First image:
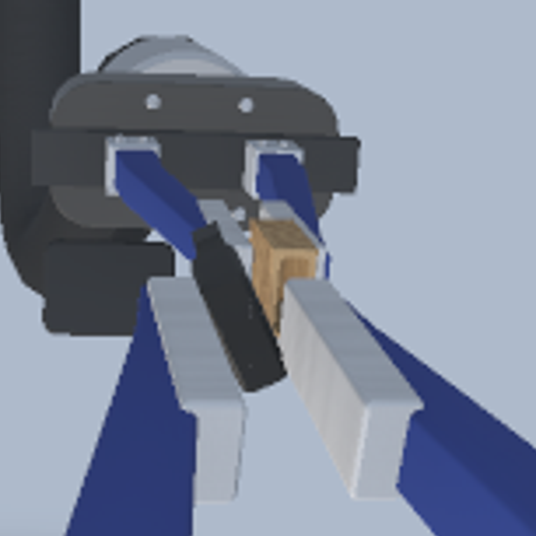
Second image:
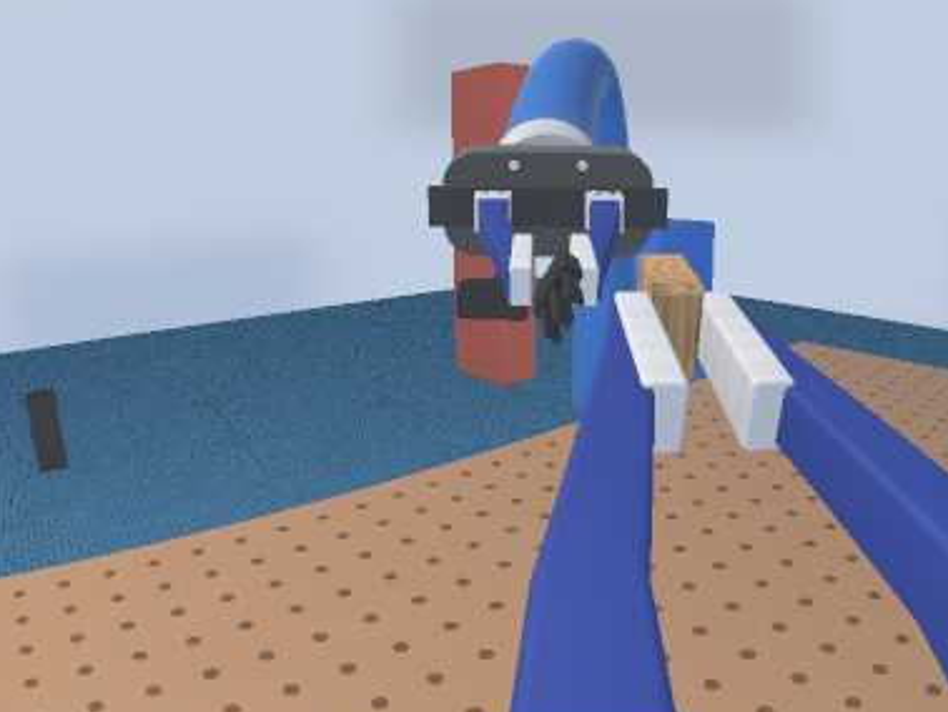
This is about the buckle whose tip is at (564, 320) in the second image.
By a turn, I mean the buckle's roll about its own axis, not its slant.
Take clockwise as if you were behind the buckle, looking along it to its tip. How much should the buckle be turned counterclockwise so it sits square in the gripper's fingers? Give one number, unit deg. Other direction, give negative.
-28.2

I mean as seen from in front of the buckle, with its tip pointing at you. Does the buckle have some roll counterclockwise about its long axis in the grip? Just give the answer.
no
